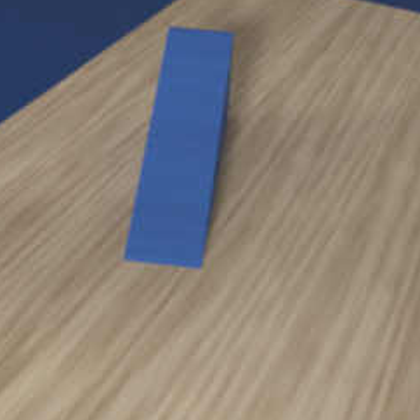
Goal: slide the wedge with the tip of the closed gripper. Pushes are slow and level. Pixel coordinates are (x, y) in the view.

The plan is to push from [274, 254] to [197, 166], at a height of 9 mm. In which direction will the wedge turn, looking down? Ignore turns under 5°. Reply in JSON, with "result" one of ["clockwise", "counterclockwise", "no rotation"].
{"result": "clockwise"}
